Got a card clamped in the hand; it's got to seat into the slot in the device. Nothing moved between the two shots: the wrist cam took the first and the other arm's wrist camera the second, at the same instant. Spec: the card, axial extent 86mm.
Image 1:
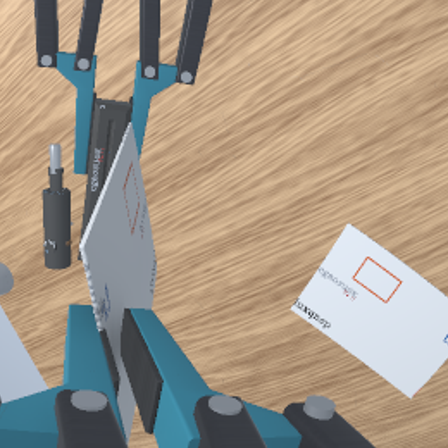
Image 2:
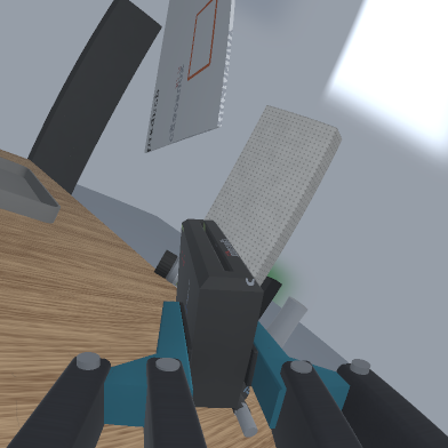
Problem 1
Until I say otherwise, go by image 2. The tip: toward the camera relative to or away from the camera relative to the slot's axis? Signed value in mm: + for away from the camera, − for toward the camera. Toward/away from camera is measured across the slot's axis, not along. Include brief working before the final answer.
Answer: Image 2: tip at (172, 143), slot at (212, 239)
Image 1: tip at (145, 198), slot at (103, 189)
Let g be the gap along the axis, d the offset away from image 2's camera, and s the offset to the right in image 2
s ≈ -13.1 mm
In image 2 it looks 25.5 mm out along the axis: 0.97 g + 0.25 d + 0.02 s = 25.5
In image 1 it looks 2.8 mm out along the axis: 0.22 g + 0.95 d - 0.21 s = 2.8
Solving: g = 28.2 mm, d = -6.5 mm
So: -6.5
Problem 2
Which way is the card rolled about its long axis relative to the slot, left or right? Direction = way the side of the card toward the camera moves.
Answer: right
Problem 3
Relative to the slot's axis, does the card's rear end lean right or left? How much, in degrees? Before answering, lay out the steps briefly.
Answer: Tip at (172, 143)
30 mm back along its center line: (186, 48)
If it were straight, that would be at (174, 40)
The difference has a component of 11.2 px right
At about 3.56 px/mm, that's 11.2 / 3.56 = 3.1 mm
Its rear end leans asin(3.1 / 30) = 6° that way, so its tip points left
So: right, 6 degrees
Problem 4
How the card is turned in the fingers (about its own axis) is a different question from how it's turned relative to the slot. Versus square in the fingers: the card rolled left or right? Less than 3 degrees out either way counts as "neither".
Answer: right
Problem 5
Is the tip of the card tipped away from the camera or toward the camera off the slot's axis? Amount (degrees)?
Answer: toward, 11 degrees
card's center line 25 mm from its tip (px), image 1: (138, 231)
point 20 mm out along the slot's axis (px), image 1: (103, 201)
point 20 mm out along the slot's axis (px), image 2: (217, 174)
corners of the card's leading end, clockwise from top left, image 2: (145, 152), (214, 127), (218, 128), (147, 153)
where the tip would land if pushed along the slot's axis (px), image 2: (167, 241)
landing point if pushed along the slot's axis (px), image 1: (139, 181)
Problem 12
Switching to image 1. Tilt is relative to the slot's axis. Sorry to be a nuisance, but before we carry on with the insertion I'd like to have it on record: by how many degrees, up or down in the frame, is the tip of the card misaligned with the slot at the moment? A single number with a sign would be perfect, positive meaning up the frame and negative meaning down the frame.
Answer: +9°
